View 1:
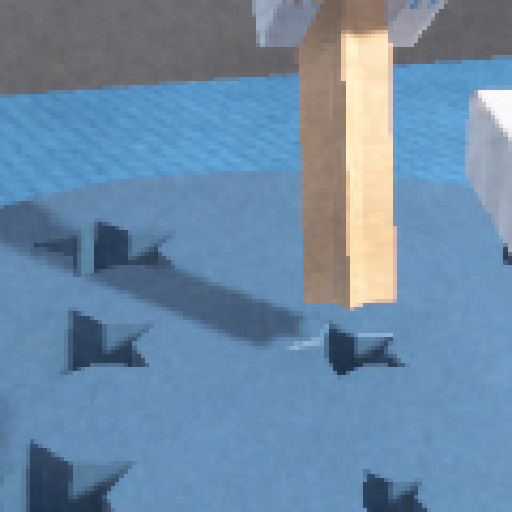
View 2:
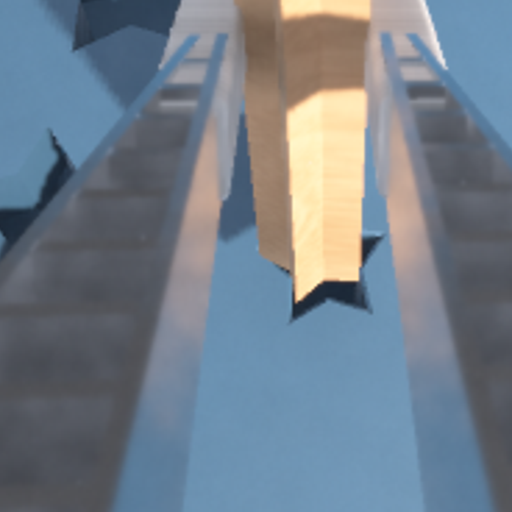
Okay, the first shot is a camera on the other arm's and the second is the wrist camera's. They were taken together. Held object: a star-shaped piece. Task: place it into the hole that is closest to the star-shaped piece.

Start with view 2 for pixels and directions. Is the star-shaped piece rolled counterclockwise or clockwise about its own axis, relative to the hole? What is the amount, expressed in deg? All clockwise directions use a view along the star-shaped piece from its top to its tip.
Counterclockwise, 13 deg
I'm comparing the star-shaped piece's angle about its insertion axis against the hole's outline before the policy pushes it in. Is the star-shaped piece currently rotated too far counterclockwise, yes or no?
Yes.
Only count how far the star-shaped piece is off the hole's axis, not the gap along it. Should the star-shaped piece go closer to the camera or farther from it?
Farther
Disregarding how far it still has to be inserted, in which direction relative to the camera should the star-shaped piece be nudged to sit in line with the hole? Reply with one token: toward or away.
away
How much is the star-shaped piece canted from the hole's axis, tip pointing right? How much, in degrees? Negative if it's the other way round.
+2
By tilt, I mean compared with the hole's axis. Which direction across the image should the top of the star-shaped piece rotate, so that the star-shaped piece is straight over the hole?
Right
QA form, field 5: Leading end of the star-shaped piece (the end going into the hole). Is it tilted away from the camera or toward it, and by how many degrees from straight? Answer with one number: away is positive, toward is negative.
-12°
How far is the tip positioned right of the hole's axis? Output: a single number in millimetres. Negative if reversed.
-2
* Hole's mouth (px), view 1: (350, 348)
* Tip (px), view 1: (349, 297)
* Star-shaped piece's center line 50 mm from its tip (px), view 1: (343, 70)
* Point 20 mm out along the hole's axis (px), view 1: (356, 264)
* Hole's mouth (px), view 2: (324, 261)
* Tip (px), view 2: (314, 253)
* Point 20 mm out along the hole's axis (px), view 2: (325, 229)
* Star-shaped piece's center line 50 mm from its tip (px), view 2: (310, 92)
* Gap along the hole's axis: 13 mm
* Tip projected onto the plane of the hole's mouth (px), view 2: (313, 273)
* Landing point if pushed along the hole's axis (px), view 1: (345, 354)
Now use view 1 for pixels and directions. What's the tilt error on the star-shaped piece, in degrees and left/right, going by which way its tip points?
5° right
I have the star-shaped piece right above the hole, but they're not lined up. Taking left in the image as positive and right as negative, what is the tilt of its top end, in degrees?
5°
